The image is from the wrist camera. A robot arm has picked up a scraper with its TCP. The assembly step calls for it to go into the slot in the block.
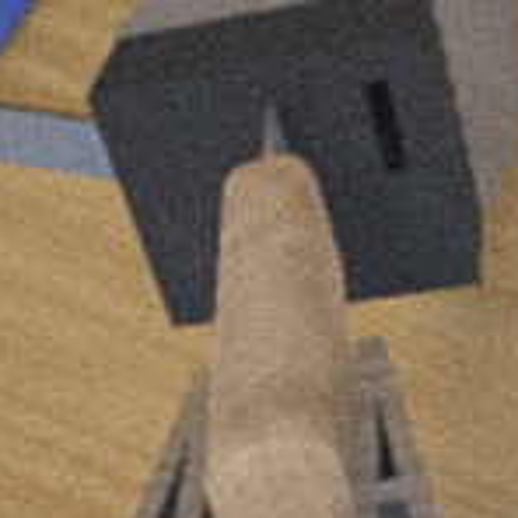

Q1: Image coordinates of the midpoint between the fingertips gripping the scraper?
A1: (299, 385)
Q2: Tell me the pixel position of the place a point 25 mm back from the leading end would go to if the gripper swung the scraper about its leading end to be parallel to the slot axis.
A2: (256, 221)
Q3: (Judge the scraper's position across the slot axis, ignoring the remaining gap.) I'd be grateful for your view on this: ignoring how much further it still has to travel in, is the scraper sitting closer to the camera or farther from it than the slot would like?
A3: farther
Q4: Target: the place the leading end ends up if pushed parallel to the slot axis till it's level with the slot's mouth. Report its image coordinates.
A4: (281, 131)
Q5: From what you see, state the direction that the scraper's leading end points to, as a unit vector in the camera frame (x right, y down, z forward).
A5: [-0.04, -0.37, 0.93]
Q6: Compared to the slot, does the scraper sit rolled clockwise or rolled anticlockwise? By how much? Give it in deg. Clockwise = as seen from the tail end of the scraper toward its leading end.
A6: anticlockwise, 1°
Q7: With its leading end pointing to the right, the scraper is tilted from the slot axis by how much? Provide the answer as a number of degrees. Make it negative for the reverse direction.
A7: -7
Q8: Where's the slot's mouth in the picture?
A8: (386, 127)
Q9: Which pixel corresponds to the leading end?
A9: (280, 134)
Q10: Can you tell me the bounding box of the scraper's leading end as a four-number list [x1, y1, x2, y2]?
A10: [269, 102, 292, 165]
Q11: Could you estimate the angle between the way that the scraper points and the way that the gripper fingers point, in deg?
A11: 9°
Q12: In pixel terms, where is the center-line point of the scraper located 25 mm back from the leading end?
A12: (282, 200)
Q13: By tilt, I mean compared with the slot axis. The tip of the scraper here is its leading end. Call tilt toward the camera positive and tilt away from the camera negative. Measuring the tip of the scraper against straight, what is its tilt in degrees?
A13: -9°
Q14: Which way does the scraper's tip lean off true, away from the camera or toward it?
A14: Away
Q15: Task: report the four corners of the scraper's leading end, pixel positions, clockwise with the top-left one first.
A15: (269, 103), (273, 102), (292, 164), (288, 165)
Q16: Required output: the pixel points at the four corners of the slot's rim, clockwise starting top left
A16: (361, 83), (386, 78), (410, 171), (385, 175)
